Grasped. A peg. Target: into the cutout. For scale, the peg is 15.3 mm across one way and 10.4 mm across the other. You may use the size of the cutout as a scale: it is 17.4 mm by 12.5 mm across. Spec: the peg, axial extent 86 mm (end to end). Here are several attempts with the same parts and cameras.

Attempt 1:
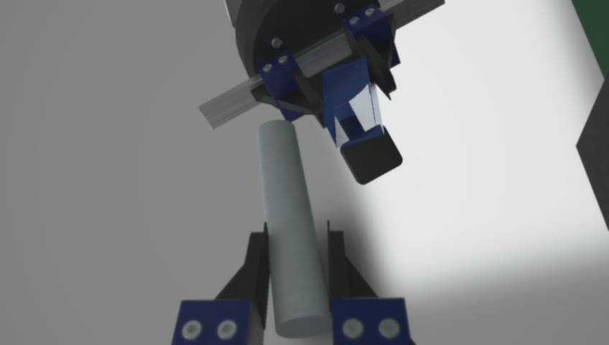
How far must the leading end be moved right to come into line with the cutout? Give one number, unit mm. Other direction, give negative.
31.1
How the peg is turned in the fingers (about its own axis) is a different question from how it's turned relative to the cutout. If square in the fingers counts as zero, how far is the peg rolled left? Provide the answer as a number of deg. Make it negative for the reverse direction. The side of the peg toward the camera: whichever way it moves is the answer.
0.3
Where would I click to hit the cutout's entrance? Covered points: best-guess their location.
(354,127)
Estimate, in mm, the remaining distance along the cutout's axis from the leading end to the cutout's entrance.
2.6 mm

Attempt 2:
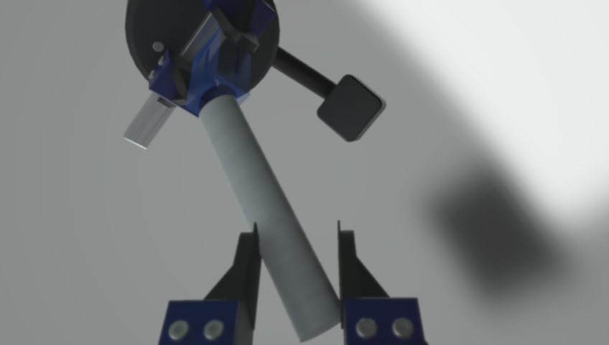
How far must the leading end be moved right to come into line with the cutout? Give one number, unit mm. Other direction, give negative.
-0.2
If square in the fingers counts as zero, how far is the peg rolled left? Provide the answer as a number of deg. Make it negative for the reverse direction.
20.6
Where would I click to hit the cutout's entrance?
(217,101)
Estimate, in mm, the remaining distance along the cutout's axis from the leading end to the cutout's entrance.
9.9 mm

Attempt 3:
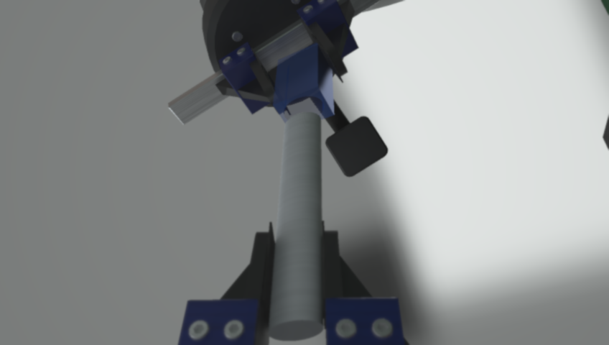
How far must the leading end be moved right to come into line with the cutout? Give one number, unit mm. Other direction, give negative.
0.2
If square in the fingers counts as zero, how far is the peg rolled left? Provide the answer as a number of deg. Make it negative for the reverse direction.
23.8
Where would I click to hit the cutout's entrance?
(303,110)
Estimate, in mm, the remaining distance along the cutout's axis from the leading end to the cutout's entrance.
10.3 mm

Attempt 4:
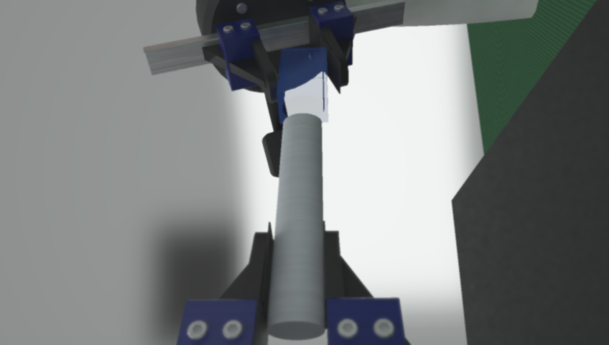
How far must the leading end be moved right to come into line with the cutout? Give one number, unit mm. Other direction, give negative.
0.0
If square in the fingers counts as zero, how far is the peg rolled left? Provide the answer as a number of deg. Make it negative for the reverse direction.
0.0
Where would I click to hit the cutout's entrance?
(303,108)
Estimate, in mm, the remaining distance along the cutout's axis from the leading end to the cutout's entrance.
10.1 mm

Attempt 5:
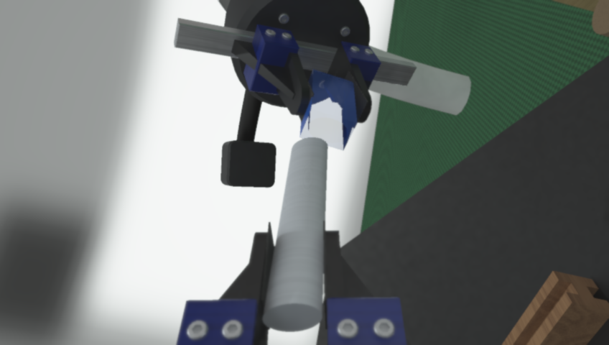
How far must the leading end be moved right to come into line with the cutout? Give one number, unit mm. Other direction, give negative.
7.5
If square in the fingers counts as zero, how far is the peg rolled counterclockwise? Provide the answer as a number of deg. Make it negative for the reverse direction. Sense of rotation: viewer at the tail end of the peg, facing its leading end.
11.7
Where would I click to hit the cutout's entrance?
(327,130)
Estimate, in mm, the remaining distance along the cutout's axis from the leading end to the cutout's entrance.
11.7 mm
